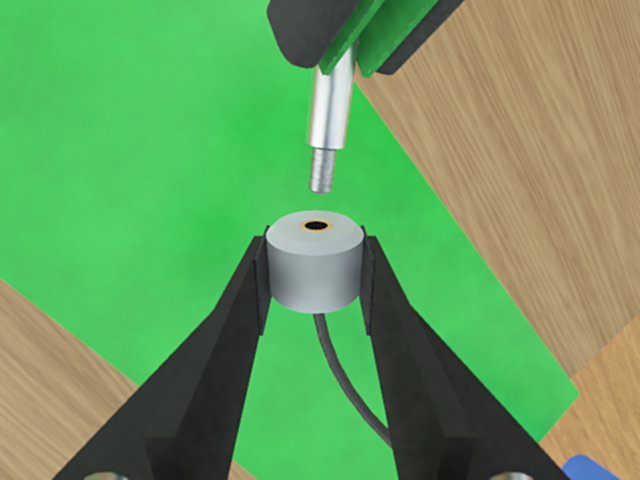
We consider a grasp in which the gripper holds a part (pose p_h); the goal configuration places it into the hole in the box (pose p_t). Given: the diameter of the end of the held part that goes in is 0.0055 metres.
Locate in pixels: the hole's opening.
x=316, y=225

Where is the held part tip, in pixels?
x=319, y=191

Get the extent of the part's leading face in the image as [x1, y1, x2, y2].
[311, 189, 327, 194]

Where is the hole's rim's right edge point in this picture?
x=328, y=225

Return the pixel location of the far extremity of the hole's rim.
x=316, y=221

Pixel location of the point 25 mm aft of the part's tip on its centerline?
x=333, y=75

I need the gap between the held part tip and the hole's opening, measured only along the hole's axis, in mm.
9 mm

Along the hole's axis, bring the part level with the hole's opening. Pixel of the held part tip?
x=319, y=227

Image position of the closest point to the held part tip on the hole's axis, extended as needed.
x=316, y=190

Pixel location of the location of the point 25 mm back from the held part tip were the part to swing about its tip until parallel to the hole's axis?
x=319, y=74

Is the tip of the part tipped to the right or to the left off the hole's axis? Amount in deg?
left, 6 degrees

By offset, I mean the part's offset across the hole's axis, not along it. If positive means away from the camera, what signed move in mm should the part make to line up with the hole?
+1 mm

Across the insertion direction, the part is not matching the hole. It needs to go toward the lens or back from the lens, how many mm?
Back from the lens, 1 mm.
